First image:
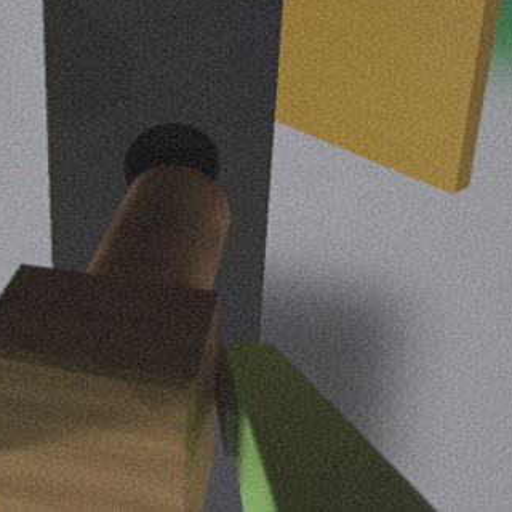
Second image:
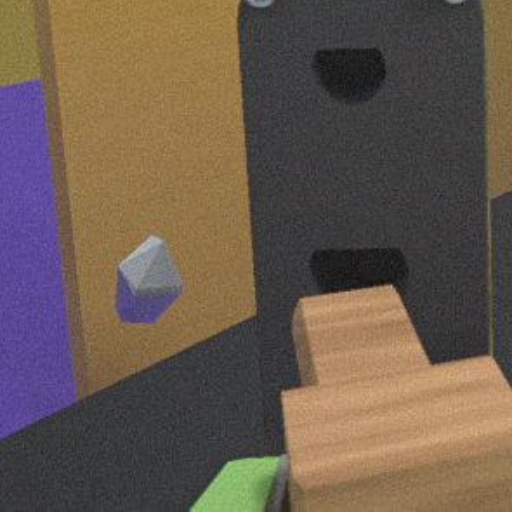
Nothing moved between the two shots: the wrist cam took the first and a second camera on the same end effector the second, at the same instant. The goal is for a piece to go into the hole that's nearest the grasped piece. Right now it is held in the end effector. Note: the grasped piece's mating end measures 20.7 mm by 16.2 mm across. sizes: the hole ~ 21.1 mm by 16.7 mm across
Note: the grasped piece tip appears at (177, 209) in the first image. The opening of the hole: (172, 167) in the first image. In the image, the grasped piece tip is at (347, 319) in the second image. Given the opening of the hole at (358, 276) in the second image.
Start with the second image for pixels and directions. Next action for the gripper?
Swing the piece's tail end 15 degrees left and 4 degrees to the far side, pivoting on its tip. Then slide it straight in.
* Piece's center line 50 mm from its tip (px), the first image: (109, 381)
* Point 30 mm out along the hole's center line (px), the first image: (182, 242)
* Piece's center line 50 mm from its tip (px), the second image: (401, 489)
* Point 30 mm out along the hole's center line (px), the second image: (338, 351)
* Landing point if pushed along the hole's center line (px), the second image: (358, 276)
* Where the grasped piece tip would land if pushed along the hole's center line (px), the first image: (171, 167)
